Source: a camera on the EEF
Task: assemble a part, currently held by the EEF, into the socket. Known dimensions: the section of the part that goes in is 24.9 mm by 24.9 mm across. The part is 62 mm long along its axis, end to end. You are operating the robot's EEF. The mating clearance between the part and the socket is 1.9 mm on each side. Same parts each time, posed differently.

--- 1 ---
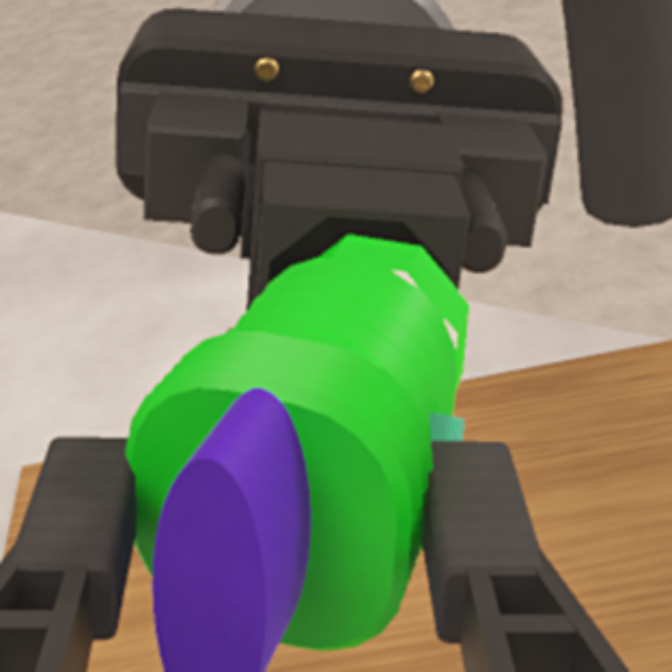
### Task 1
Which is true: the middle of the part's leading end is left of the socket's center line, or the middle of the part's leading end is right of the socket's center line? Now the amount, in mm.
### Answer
3 mm right

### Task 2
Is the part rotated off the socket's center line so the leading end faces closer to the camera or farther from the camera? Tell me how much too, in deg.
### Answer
6.0° farther

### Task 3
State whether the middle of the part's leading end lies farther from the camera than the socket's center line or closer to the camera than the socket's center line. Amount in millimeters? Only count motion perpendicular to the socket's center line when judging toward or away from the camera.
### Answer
6 mm closer

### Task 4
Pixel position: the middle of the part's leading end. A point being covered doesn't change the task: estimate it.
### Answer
[381, 318]

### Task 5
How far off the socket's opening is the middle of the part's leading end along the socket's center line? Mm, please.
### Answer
17 mm

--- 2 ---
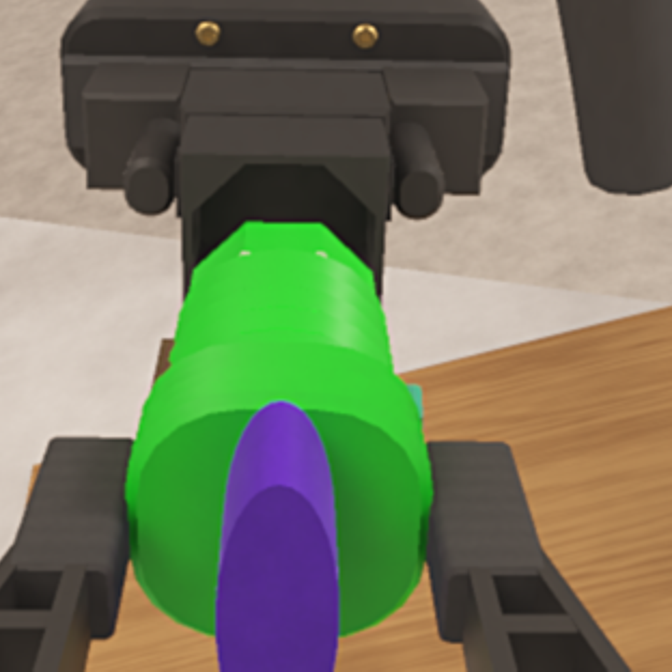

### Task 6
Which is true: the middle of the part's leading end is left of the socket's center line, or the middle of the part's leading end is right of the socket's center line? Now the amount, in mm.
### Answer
0 mm

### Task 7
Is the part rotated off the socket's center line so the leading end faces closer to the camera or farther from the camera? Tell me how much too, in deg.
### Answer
0.0°

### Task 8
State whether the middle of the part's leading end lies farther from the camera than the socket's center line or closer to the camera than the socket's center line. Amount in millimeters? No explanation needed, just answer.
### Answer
0 mm

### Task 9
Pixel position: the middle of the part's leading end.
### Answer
[282, 299]

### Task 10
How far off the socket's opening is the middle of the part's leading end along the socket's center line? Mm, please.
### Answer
17 mm

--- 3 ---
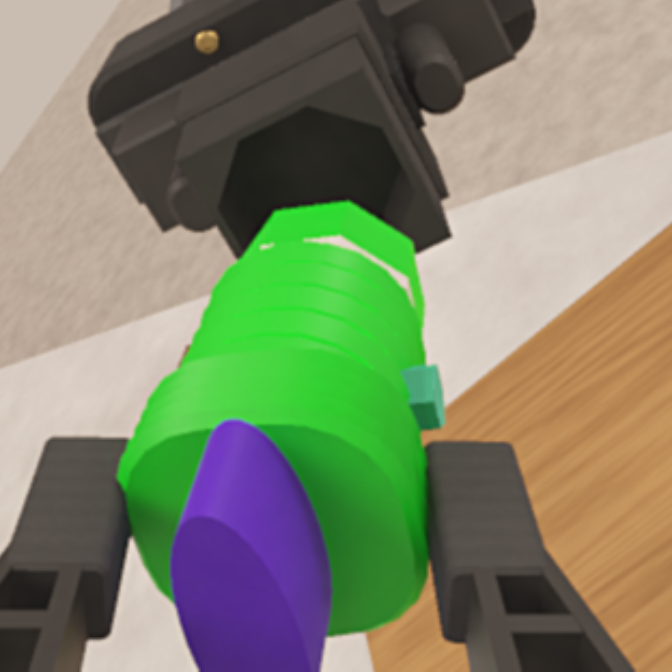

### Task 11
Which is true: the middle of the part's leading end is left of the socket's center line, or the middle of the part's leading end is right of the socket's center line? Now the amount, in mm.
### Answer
2 mm right

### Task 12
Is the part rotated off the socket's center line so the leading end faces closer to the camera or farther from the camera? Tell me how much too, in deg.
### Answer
4.9° closer

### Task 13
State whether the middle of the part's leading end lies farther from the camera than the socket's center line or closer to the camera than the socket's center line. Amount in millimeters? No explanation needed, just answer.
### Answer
4 mm farther

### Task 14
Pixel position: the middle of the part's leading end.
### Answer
[332, 278]

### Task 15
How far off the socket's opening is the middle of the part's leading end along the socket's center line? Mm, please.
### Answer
18 mm

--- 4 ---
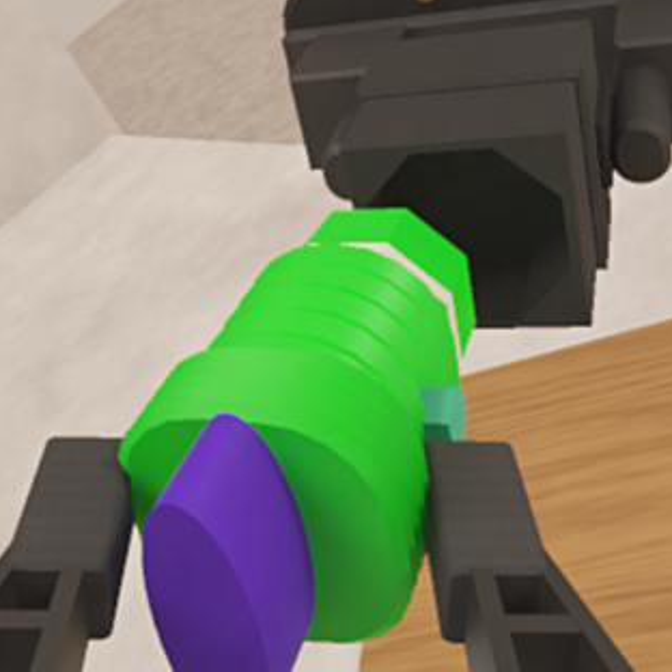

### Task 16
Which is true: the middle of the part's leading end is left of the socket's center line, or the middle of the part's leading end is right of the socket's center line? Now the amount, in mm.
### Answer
9 mm left

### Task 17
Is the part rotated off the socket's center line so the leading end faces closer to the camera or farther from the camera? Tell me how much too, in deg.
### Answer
0.3° farther

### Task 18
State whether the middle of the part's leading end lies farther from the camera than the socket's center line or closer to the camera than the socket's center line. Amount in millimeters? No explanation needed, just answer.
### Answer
5 mm farther

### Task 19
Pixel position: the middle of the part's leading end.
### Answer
[385, 284]

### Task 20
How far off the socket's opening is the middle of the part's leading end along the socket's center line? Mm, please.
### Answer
10 mm

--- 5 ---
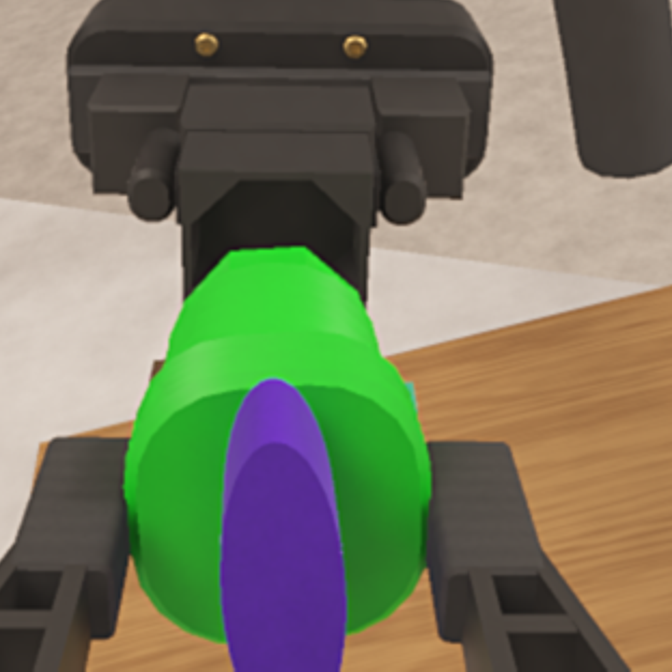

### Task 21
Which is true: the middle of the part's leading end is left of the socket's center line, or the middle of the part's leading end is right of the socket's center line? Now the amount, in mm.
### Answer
0 mm

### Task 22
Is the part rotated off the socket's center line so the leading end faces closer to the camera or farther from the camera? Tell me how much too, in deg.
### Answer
8.5° farther

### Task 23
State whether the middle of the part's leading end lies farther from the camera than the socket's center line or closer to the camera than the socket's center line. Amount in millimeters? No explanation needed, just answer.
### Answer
3 mm closer

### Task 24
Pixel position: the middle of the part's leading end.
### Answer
[272, 328]

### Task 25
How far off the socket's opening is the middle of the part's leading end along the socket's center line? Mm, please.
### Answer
29 mm

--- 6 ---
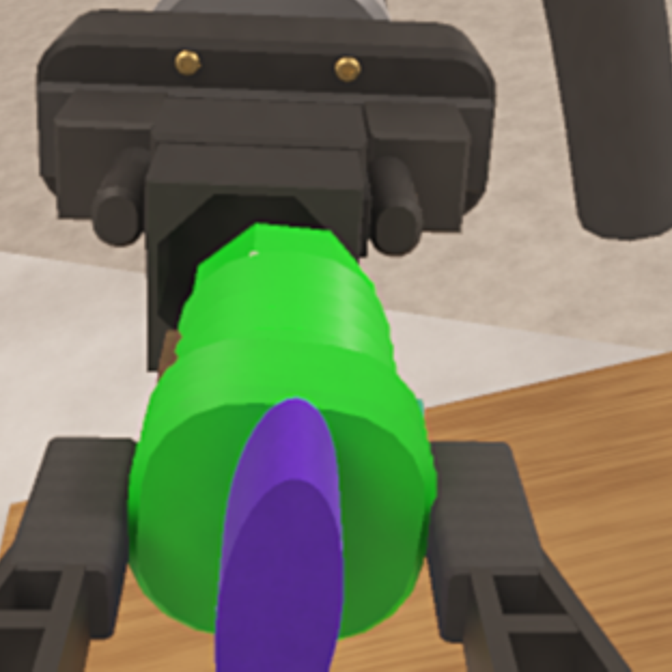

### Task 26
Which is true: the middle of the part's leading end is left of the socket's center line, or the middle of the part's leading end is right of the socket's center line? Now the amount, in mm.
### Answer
5 mm right

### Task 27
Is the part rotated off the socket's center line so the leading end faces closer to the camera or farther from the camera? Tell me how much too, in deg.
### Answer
1.0° closer

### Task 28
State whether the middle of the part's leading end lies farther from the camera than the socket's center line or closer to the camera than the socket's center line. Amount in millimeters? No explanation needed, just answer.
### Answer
1 mm closer

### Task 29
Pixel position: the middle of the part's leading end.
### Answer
[283, 303]

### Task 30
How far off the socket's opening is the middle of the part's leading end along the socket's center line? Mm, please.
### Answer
9 mm
